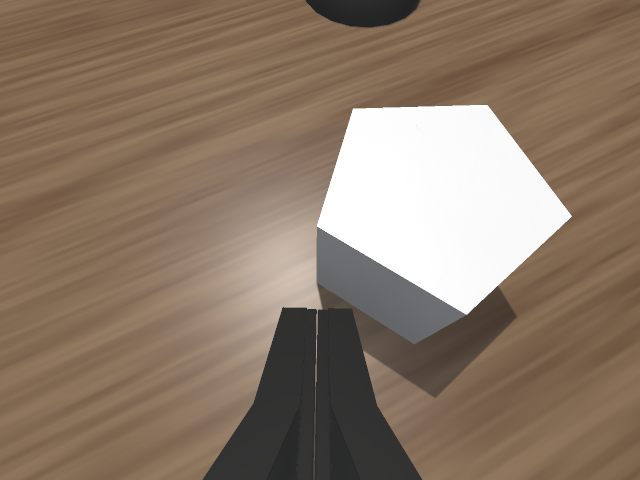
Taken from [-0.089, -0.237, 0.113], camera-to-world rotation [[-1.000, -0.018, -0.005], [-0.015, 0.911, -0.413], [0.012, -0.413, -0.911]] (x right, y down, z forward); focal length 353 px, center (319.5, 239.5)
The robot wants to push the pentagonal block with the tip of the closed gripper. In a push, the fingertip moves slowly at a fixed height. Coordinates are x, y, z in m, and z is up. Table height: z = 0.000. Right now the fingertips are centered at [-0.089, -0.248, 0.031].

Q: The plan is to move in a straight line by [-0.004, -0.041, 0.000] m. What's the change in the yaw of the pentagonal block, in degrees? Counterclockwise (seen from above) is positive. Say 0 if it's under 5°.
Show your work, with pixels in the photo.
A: The push goes from [316, 346] to [335, 189].
In the photo, it goes mostly up.
The center of mass is at [415, 225]. Projected to the push's height, it's at [425, 208].
The push's line passes left of the center of mass.
Pushing up, left of the center of mass, turns it clockwise.
Answer: -38

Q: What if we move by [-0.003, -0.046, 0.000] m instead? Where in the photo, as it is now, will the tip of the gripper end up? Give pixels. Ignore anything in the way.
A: [330, 176]
